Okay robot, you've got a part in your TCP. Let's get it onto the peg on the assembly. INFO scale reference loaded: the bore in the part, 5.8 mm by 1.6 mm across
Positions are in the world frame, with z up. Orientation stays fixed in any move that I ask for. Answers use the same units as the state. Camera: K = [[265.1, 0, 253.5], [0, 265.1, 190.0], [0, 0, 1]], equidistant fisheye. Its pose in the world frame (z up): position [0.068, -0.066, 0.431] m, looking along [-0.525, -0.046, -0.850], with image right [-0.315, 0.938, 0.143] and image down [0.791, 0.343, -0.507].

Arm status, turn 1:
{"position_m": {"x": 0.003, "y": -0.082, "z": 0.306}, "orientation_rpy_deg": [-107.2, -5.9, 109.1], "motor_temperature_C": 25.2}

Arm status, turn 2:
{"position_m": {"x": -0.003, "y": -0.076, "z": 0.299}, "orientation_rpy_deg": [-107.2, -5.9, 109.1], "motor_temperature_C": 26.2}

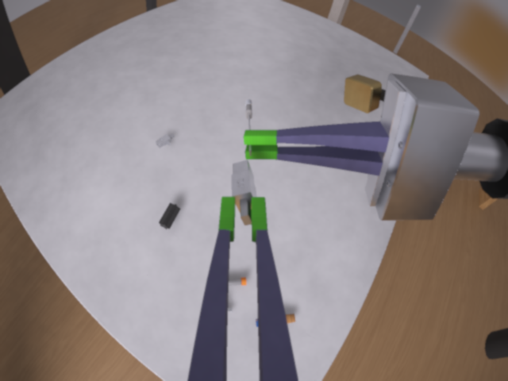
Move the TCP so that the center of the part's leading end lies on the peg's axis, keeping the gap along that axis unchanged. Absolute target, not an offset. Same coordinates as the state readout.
{"x": -0.004, "y": -0.071, "z": 0.298}
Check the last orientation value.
[-107.2, -5.9, 109.1]
